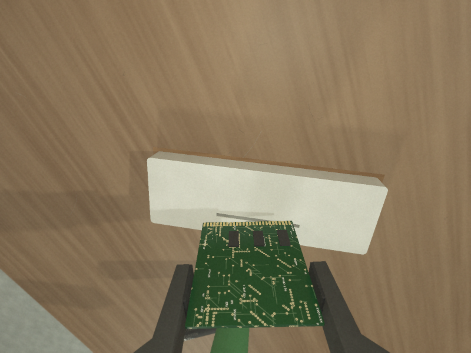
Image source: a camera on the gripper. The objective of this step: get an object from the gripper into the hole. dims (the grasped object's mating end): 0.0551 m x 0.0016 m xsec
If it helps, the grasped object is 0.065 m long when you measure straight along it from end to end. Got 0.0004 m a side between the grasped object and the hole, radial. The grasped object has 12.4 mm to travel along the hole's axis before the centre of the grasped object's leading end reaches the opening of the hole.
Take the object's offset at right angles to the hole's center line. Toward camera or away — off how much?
5.1 mm toward the camera.
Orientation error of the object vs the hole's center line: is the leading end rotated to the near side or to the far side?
Near side
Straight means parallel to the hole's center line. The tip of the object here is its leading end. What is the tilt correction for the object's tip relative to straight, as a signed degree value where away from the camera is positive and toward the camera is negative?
+5°
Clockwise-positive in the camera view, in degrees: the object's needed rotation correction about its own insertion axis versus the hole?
5°
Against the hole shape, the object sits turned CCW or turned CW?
CCW
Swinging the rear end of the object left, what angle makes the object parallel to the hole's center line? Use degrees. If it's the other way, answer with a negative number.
+9
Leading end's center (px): (247, 222)
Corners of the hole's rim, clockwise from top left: (216, 213), (299, 225), (298, 227), (216, 216)
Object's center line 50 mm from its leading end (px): (252, 292)
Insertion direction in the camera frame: [0.14, -0.37, 0.92]
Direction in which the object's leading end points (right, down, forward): [-0.01, -0.47, 0.88]
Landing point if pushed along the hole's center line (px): (249, 212)
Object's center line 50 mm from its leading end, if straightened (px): (236, 283)
